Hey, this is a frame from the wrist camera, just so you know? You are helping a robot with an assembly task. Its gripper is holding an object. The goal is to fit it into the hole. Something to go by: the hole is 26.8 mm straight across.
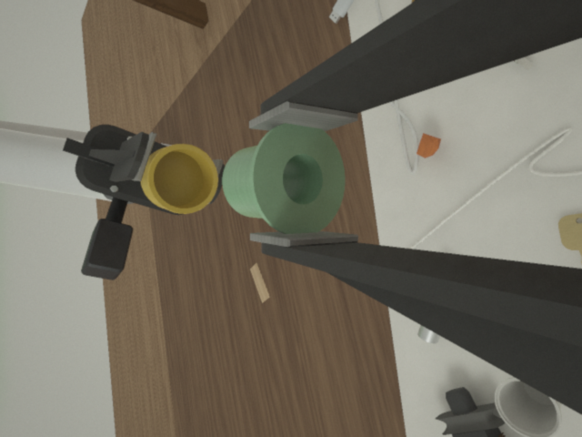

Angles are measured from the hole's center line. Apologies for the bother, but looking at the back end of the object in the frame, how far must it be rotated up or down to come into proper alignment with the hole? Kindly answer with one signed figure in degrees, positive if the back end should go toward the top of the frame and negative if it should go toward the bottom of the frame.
-3°

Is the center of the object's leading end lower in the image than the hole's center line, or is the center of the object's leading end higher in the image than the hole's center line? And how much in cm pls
Lower, 0.1 cm

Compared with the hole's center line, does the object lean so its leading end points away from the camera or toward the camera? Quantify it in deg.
Toward, 5°

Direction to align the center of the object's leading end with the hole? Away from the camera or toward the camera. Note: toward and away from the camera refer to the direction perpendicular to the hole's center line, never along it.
Toward

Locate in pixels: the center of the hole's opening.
[184, 179]

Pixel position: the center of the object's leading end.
[254, 182]

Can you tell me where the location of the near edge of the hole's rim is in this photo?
[153, 178]

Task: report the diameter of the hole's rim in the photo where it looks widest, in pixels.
61 px

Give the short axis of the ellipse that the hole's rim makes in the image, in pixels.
58 px

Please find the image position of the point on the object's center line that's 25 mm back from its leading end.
[294, 179]

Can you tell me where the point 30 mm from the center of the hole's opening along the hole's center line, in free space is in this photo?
[204, 179]

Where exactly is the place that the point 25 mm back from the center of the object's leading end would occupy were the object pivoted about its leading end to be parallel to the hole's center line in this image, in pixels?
[288, 183]

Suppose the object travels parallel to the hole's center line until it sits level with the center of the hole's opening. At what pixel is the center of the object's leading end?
[215, 181]

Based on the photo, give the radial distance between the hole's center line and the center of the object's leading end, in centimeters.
1.4 cm
